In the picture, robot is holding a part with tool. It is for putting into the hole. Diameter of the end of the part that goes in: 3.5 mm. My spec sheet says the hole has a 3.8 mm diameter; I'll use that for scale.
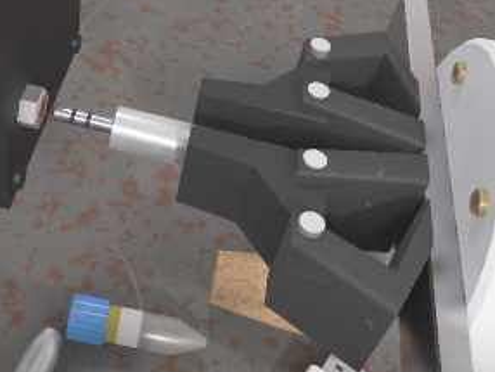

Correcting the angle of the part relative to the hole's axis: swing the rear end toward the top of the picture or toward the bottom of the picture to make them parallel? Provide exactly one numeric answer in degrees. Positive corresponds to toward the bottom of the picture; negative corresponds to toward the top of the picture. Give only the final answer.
-1
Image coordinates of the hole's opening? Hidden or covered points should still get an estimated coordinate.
(42, 108)
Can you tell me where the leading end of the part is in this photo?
(53, 111)
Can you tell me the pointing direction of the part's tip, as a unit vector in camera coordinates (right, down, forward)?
[-0.97, -0.23, 0.09]
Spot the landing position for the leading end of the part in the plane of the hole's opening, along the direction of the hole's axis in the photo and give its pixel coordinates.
(42, 109)
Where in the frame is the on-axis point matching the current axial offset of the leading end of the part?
(53, 111)
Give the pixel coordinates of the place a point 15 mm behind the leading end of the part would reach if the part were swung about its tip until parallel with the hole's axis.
(119, 126)
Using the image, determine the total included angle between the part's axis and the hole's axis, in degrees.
2
